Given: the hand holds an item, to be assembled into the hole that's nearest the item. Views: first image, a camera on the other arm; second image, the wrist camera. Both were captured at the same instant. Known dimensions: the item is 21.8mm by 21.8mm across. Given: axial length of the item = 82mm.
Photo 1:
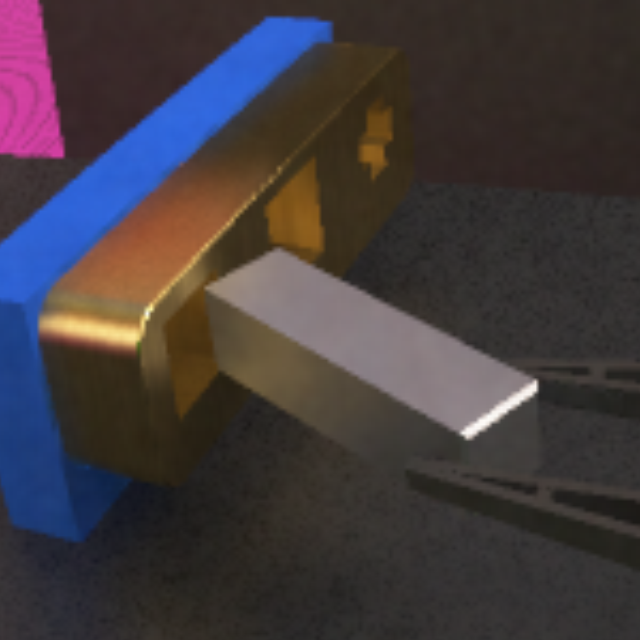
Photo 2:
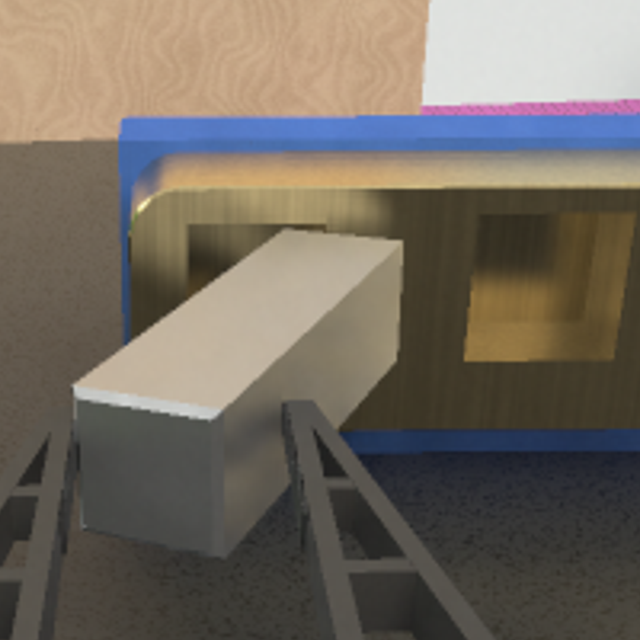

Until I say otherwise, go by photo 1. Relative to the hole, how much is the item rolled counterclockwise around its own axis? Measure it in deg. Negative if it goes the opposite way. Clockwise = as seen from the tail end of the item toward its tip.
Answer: 1

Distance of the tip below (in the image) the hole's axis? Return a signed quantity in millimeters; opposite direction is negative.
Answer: -10.1

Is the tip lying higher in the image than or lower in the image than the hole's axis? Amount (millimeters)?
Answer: 10.1 mm higher

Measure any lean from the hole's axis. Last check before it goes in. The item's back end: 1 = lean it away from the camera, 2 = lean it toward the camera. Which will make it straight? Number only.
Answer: 1

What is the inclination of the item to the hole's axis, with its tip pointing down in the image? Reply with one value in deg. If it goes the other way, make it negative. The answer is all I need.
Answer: -15

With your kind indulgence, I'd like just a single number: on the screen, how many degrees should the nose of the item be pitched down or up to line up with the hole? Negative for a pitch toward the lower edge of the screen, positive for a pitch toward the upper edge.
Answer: -15°

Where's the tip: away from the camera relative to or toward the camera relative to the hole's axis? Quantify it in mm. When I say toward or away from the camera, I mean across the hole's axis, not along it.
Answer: 11.8 mm away

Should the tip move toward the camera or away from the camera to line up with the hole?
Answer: Toward
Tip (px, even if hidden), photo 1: [244, 306]
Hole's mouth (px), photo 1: [197, 343]
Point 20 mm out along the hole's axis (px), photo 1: [277, 358]
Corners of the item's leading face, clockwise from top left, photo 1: [205, 288], [271, 253], [281, 323], [217, 359]
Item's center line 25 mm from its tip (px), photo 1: [315, 346]
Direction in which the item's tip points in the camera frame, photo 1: [-0.75, -0.34, 0.57]
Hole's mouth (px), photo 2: [255, 290]
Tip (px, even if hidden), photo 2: [343, 292]
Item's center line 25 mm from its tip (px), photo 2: [294, 337]
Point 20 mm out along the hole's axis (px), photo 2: [262, 329]
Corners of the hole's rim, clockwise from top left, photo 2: [187, 224], [326, 223], [320, 354], [187, 355]
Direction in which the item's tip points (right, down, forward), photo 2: [0.42, -0.43, 0.80]
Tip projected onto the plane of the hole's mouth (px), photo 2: [340, 284]
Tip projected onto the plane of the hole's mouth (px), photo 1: [227, 303]

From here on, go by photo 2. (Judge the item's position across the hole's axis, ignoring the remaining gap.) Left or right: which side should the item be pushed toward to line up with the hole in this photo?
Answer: left
